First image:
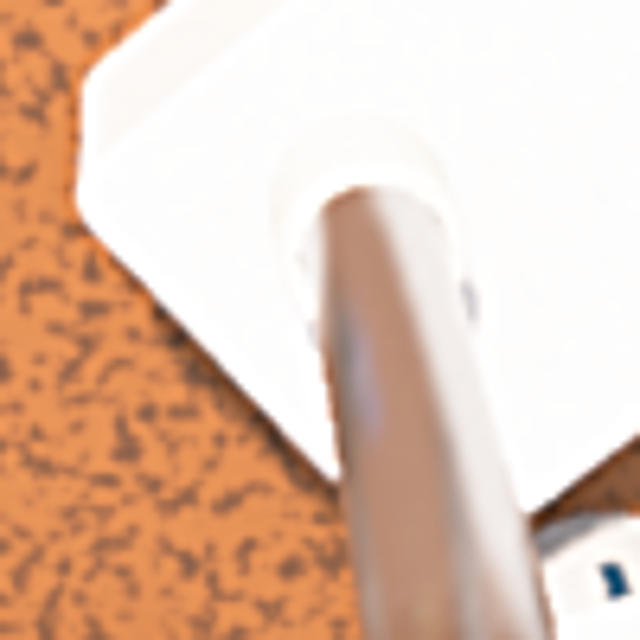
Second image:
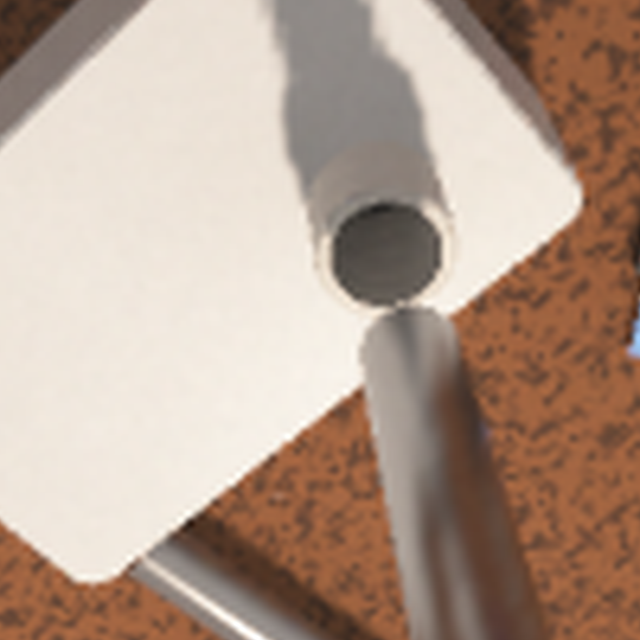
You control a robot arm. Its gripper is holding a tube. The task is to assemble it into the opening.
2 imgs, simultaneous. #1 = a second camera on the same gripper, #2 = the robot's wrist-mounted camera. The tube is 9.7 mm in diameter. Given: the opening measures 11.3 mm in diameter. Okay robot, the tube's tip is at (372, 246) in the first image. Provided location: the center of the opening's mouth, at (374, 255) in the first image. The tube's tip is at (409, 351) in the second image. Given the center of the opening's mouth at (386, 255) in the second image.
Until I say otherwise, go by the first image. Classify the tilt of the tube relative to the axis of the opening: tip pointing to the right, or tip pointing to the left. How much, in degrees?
right, 1°
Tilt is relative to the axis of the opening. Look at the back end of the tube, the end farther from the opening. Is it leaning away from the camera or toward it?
Away
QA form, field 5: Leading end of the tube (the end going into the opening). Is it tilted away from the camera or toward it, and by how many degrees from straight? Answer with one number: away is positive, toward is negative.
-2°
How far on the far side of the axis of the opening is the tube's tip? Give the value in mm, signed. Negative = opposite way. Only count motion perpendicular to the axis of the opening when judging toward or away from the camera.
-5.2
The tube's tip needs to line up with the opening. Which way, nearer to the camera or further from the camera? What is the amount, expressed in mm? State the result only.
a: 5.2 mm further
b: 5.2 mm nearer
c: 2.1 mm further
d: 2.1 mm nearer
a
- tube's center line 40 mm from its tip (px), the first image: (441, 556)
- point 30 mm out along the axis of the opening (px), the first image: (425, 438)
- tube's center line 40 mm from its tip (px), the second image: (469, 594)
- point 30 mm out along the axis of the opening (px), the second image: (417, 412)
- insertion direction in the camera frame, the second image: [-0.02, -0.60, 0.80]
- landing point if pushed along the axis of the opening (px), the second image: (399, 300)
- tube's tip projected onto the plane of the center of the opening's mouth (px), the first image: (357, 192)
